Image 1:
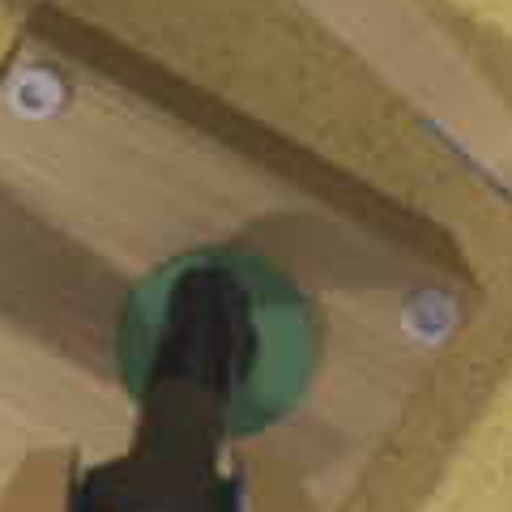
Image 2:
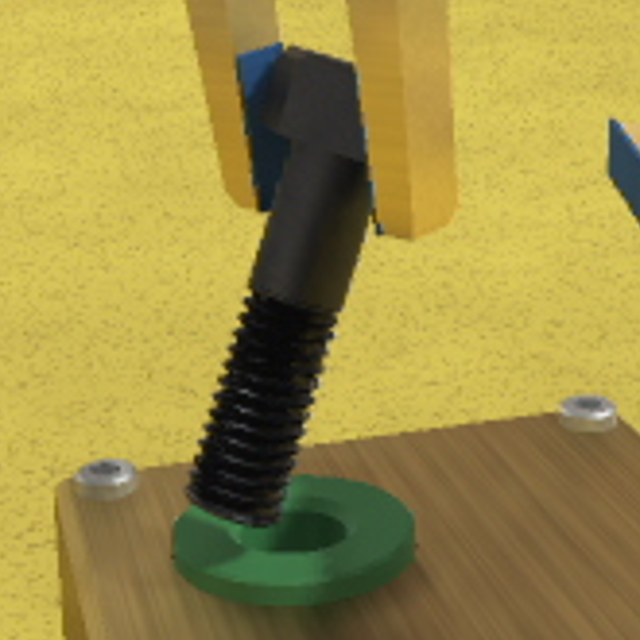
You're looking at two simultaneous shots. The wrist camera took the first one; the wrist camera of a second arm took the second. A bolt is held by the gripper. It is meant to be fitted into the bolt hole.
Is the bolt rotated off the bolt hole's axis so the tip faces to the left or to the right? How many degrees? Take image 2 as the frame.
21 degrees left
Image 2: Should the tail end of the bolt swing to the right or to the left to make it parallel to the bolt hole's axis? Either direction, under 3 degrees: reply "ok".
left
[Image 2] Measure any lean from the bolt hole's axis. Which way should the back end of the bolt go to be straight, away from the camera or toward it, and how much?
Toward the camera, 8 degrees.
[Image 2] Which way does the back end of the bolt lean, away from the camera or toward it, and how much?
Away from the camera, 8 degrees.
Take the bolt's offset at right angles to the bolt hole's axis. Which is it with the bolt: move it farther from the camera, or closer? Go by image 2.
Move it farther from the camera, 6 mm.
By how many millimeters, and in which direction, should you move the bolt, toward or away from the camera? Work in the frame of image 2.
6 mm away from the camera
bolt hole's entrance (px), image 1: (214, 350)
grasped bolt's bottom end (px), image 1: (210, 294)
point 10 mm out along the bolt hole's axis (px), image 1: (215, 376)
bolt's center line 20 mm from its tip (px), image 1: (185, 403)
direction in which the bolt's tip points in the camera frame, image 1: [0.16, -0.56, 0.81]
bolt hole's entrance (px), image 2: (292, 523)
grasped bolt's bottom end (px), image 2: (230, 507)
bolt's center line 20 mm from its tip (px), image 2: (290, 310)
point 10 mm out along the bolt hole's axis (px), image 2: (286, 428)
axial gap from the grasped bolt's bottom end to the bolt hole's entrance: 5 mm
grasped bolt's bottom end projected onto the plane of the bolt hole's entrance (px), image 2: (232, 554)
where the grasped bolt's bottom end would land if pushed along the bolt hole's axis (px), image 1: (210, 284)
